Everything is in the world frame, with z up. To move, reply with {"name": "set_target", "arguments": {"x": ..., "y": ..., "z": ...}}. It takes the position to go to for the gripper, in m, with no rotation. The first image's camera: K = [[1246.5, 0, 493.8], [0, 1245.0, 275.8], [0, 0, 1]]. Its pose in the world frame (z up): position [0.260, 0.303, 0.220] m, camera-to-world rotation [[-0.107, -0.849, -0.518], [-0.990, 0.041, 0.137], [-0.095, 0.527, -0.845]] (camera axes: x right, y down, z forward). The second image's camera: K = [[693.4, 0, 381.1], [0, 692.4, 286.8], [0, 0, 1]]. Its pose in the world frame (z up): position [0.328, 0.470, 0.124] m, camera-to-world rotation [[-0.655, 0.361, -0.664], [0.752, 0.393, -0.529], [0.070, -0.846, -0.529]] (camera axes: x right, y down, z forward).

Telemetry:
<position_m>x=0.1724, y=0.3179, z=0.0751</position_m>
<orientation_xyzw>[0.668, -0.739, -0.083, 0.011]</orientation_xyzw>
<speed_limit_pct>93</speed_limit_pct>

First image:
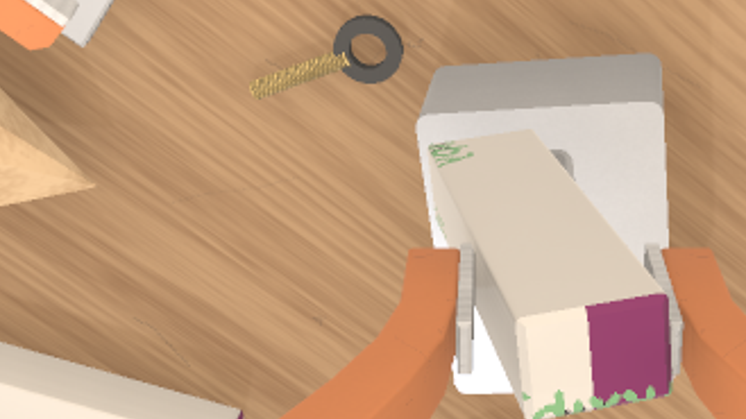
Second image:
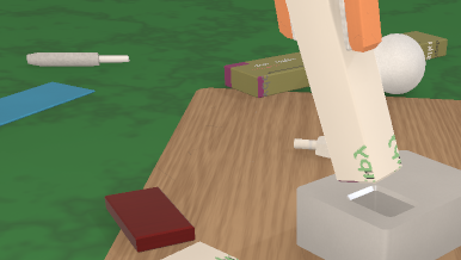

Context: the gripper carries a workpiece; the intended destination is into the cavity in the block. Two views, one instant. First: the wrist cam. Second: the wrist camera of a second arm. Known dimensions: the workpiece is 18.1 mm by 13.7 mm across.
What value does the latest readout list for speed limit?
93%
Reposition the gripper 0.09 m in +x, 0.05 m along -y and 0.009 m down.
{"name": "set_target", "arguments": {"x": 0.2624, "y": 0.2679, "z": 0.0661}}
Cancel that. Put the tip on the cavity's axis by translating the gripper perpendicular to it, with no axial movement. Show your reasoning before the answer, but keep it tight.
Now at x=0.1724, y=0.3179, z=0.0751
Move by x=-0.0113, y=-0.0031, z=0.0000
x: 0.1724 - 0.0113 = 0.1611
y: 0.3179 - 0.0031 = 0.3148
z: 0.0751 + 0.0000 = 0.0751
Answer: {"name": "set_target", "arguments": {"x": 0.1611, "y": 0.3148, "z": 0.0751}}
